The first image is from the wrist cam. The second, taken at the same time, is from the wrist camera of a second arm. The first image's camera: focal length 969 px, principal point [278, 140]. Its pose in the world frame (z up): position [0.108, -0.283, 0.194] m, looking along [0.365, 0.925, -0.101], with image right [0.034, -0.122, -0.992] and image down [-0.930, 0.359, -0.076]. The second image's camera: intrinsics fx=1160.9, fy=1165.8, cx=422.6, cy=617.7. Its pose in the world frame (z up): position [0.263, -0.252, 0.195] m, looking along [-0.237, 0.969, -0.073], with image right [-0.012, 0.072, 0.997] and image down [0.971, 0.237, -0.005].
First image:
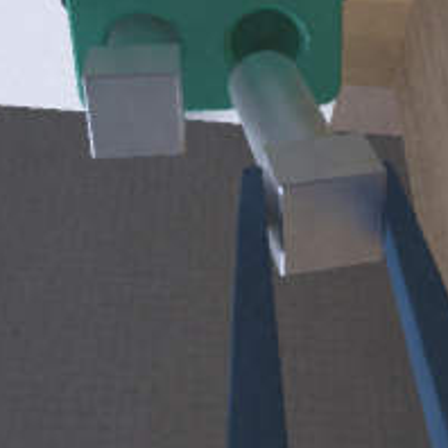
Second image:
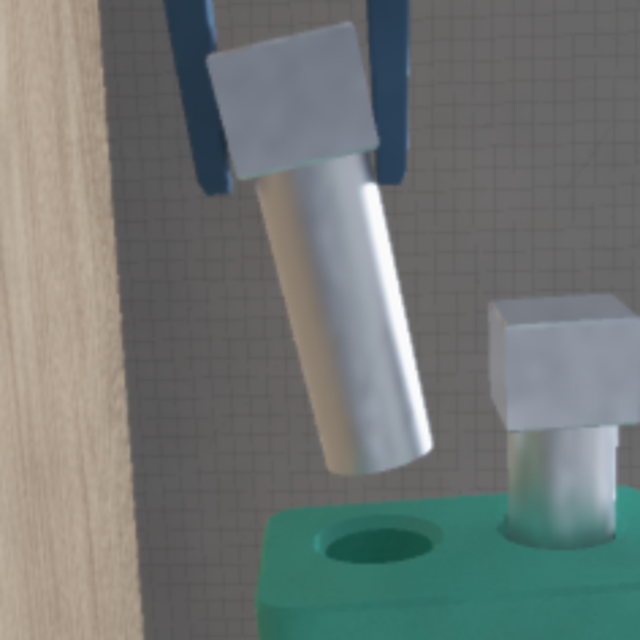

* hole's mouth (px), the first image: [265, 45]
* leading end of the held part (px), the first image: [264, 84]
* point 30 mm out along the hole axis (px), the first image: [273, 105]
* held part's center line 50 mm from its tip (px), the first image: [322, 203]
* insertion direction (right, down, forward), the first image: [-0.06, -0.49, 0.87]
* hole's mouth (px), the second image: [378, 537]
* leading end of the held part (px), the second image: [379, 454]
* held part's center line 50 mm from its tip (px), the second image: [295, 97]
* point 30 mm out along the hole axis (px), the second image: [364, 338]
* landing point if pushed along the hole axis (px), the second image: [383, 527]
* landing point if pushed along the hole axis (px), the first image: [261, 61]

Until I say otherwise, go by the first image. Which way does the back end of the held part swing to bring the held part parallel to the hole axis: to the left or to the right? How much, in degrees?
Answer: left, 9.0°

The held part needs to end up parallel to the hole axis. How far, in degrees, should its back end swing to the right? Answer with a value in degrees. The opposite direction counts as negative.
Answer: -9.0

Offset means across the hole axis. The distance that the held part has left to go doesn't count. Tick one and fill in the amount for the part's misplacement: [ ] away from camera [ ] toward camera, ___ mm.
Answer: Away from camera, 4.0 mm

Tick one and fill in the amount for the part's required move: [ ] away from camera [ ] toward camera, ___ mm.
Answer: Toward camera, 4.0 mm

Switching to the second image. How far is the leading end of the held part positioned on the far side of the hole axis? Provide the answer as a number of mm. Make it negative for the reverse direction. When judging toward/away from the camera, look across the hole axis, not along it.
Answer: +4.1

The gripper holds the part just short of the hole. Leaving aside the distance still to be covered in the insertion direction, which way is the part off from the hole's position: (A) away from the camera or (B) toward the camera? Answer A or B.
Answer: A
